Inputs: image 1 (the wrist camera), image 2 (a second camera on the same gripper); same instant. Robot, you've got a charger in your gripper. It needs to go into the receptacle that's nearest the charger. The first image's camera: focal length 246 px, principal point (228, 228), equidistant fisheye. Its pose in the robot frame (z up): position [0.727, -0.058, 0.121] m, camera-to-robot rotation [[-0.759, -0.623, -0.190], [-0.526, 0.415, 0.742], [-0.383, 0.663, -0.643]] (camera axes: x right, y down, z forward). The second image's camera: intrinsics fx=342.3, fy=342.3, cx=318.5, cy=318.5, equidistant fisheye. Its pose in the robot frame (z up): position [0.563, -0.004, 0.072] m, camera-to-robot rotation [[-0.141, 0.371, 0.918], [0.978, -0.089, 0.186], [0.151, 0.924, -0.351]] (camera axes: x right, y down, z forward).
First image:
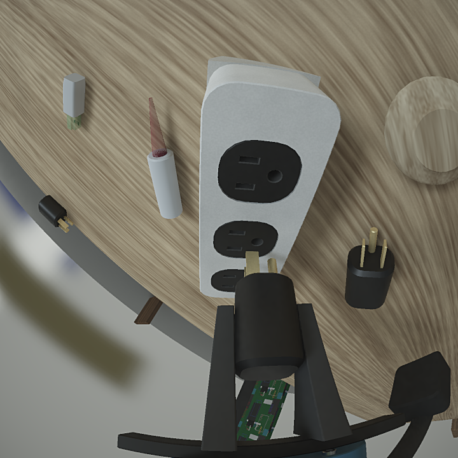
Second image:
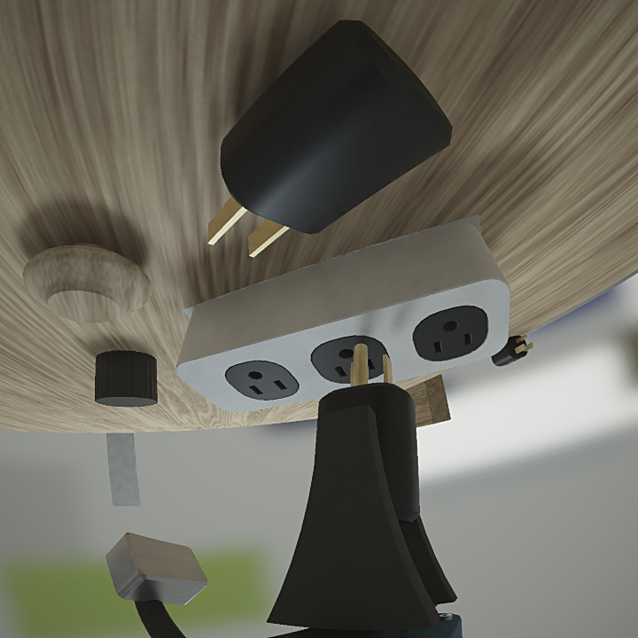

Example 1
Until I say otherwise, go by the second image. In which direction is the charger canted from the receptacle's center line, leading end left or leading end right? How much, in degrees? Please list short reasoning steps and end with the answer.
Leading end at (366, 354)
10 mm back along its center line: (366, 378)
If it were straight, that would be at (369, 377)
The difference has a component of 2.1 px left
At about 2.85 px/mm, that's 2.1 / 2.85 = 0.7 mm
Its rear end leans asin(0.7 / 10) = 4° that way, so its leading end points right
Final answer: Right, 4°
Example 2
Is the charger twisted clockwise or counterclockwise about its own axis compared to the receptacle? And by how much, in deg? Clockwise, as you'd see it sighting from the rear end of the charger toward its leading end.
Counterclockwise, 4°
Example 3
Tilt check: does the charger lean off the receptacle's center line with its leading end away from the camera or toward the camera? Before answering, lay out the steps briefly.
If it were straight, the charger would be seen about 54° from end-on
It's seen about 58° from end-on
Its rear end leans 58 - 54 = 4° away from the camera, so its leading end points toward the camera
Final answer: Toward
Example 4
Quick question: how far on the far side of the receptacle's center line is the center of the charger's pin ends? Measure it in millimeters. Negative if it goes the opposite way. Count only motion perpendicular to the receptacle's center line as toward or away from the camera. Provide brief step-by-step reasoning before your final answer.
The second image: leading end at (366, 354), receptacle at (351, 361)
The first image: leading end at (260, 260), receptacle at (245, 241)
Let g be the gap along the axis, d the offset away from the second image's camera, and s the offset to the right in the second image
s ≈ 6.1 mm
In the second image it looks -2.2 mm out along the axis: 0.82 g + 0.57 d - 0.02 s = -2.2
In the first image it looks 7.4 mm across the axis (right is positive): -0.91 d - 0.42 s = 7.4
Solving: g = 5.1 mm, d = -10.9 mm
Final answer: -10.9
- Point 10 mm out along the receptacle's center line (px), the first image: (246, 257)
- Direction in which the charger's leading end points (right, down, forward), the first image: [0.02, -0.68, 0.73]
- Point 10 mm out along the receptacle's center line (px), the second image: (352, 383)
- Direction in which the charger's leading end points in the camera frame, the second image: [0.06, -0.78, 0.62]
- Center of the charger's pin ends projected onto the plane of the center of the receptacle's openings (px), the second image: (365, 344)
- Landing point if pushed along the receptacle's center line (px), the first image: (259, 252)
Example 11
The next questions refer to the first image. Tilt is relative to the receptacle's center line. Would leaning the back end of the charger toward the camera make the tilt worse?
Yes
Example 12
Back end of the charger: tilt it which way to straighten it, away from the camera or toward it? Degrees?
Away from the camera, 5°
